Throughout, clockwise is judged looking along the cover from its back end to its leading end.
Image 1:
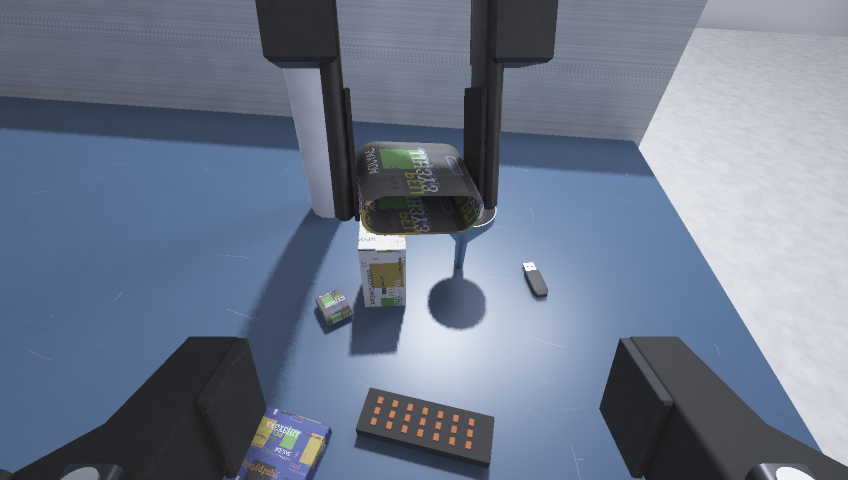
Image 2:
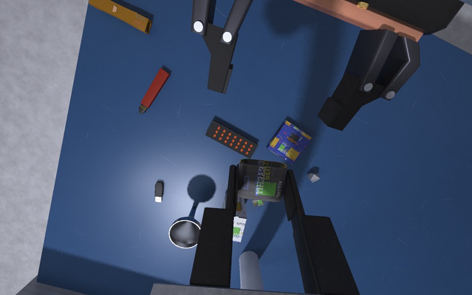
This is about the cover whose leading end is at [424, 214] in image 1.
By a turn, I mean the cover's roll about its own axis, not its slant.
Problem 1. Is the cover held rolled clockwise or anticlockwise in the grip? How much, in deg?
5 degrees anticlockwise
